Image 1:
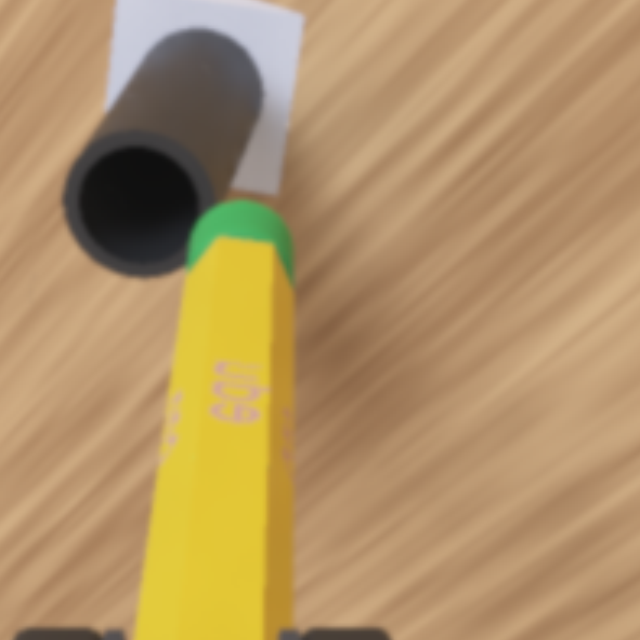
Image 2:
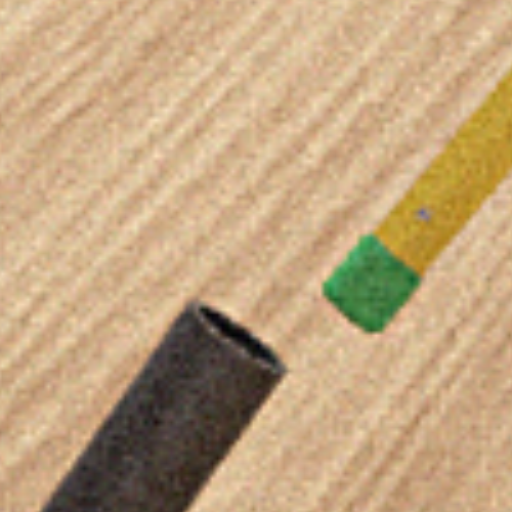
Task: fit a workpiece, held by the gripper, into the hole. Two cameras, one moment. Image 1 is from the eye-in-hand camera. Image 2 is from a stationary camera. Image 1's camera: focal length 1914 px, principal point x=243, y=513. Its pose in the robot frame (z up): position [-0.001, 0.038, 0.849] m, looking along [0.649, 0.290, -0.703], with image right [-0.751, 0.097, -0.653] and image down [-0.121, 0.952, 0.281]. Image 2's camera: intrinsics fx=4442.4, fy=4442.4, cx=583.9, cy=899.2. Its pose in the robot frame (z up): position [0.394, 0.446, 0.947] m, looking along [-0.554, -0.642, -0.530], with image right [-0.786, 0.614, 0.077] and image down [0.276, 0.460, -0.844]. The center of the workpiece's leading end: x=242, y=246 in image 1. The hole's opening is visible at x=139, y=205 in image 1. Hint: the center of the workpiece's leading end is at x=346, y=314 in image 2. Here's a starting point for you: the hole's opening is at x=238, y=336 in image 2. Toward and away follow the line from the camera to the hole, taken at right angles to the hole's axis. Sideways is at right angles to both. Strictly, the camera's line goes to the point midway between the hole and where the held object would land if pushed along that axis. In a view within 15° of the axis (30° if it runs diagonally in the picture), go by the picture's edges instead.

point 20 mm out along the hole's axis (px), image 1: x=97, y=282
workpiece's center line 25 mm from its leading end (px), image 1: x=234, y=357
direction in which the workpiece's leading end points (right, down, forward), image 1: [0.02, -0.46, 0.89]
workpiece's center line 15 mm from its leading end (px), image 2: x=429, y=216
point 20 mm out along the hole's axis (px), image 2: x=337, y=196
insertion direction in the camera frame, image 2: [-0.59, 0.77, 0.25]
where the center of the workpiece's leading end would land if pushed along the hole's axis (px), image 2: x=304, y=372
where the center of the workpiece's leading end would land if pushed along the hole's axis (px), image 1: x=253, y=215

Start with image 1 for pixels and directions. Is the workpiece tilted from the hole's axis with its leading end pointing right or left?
left

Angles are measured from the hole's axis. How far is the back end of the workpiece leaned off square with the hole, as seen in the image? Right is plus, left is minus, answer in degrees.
5.1°

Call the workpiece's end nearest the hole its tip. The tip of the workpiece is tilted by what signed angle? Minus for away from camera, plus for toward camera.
-2.3°

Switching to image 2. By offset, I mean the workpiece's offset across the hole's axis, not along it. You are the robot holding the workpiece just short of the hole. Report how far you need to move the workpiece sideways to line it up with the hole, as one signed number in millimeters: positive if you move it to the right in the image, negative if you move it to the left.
-9 mm

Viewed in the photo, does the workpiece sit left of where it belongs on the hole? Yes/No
No
